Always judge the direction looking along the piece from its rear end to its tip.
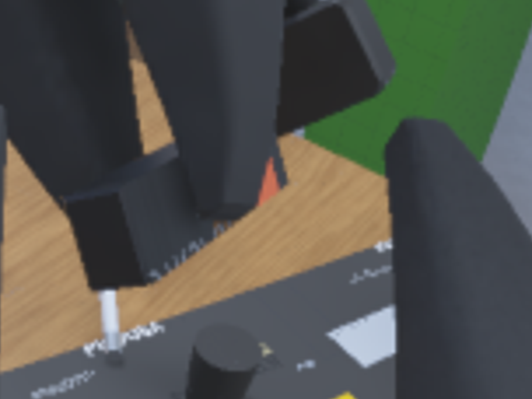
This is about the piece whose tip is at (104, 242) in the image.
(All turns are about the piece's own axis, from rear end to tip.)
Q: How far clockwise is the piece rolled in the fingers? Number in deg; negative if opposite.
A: -11.6
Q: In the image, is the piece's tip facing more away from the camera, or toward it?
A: toward
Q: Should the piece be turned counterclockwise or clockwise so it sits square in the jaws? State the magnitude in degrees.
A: clockwise, 11.6°
